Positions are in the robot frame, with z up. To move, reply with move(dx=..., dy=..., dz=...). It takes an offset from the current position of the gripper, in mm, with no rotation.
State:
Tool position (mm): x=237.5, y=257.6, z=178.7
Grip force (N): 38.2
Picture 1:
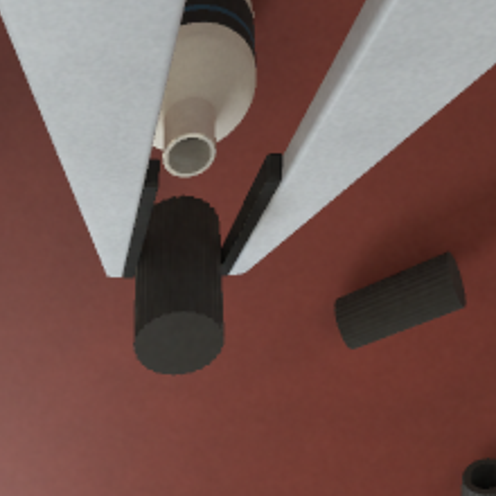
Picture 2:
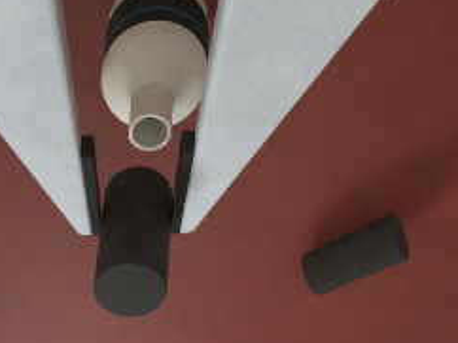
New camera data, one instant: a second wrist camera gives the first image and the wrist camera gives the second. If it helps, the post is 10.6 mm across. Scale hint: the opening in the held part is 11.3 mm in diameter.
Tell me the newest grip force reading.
38.2 N

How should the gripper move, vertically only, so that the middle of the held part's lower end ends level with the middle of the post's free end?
move(dx=0.0, dy=0.0, dz=-17.4)
